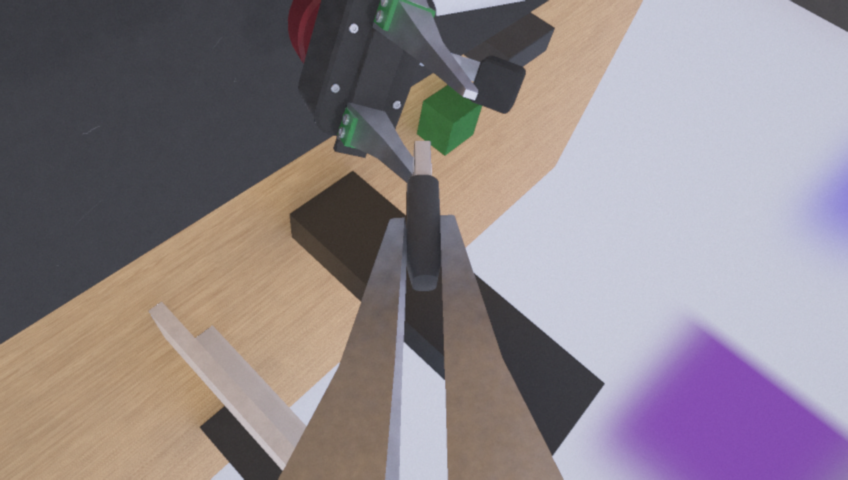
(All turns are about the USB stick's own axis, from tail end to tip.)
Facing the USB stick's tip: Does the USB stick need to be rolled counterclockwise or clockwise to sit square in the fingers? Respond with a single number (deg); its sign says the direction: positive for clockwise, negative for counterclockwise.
8
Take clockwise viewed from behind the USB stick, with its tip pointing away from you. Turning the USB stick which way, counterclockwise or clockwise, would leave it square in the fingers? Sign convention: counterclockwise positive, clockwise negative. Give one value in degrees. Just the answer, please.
8
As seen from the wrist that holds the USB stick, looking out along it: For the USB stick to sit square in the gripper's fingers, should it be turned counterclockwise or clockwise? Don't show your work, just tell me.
Counterclockwise
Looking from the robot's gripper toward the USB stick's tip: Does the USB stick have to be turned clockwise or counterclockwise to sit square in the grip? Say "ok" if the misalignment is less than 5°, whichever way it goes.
Counterclockwise
